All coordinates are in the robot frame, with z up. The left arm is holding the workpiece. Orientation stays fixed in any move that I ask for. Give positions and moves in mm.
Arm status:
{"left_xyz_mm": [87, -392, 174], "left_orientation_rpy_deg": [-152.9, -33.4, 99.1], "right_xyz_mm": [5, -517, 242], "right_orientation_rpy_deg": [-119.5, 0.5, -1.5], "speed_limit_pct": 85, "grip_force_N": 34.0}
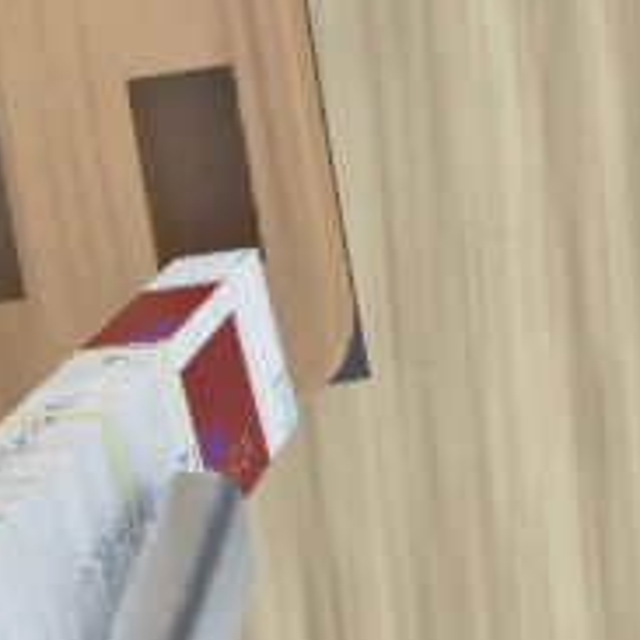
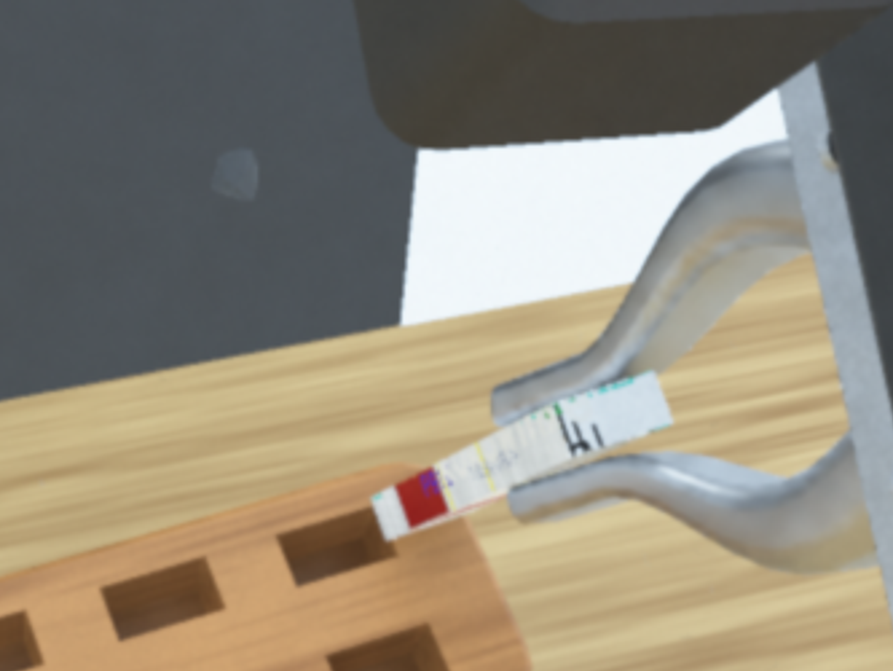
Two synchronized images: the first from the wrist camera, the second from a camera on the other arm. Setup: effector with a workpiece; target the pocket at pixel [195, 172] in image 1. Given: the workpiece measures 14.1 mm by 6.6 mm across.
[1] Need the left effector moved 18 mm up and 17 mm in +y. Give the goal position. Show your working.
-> Now at [87, -392, 174]
Move by [0, 17, 18]
x: 87 + 0 = 87
y: -392 + 17 = -375
z: 174 + 18 = 192
So: [87, -375, 192]
